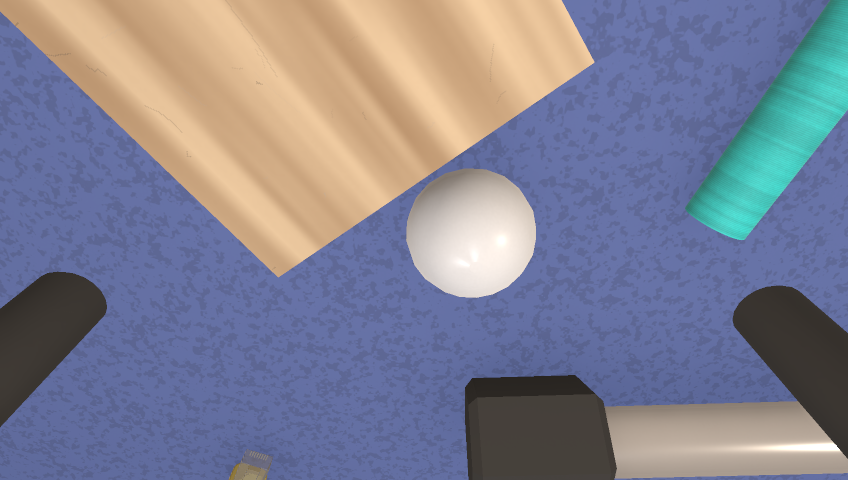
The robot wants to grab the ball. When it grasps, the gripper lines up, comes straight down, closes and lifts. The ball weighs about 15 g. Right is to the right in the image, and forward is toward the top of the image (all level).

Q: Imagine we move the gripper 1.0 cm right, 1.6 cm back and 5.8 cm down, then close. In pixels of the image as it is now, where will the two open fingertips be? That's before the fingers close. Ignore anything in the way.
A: [269, 227] and [641, 234]

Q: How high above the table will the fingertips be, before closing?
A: 1.2 cm

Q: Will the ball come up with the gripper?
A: Yes.
